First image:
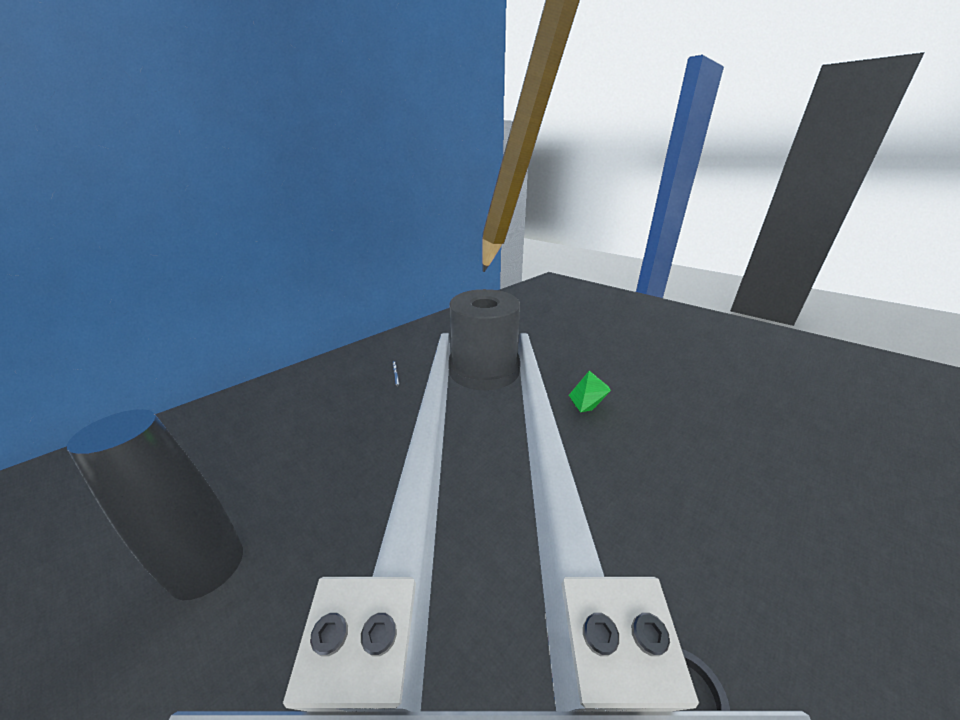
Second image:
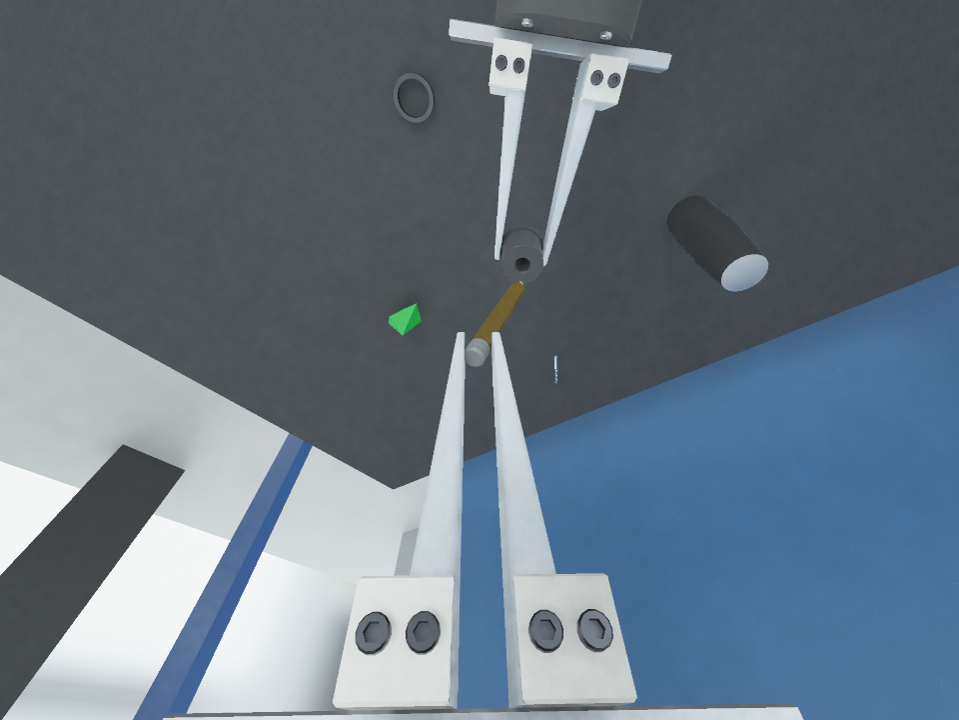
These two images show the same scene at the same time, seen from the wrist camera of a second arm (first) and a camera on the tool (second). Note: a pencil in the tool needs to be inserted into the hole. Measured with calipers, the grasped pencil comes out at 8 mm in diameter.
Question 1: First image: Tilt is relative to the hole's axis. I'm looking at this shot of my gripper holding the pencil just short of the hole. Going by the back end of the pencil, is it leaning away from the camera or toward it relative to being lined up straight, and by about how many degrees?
Toward the camera, 8°
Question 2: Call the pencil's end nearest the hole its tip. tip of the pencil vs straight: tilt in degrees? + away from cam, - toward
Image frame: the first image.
+8°
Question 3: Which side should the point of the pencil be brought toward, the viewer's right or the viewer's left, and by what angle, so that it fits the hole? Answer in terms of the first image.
The viewer's right, 15°
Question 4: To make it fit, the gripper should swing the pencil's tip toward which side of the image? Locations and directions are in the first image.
Right
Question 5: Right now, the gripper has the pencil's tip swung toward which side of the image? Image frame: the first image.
Left
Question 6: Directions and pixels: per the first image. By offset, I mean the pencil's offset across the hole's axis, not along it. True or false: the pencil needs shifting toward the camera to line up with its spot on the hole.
True
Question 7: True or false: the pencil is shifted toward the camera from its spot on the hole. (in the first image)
False
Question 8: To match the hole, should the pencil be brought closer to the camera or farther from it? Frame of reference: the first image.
Closer
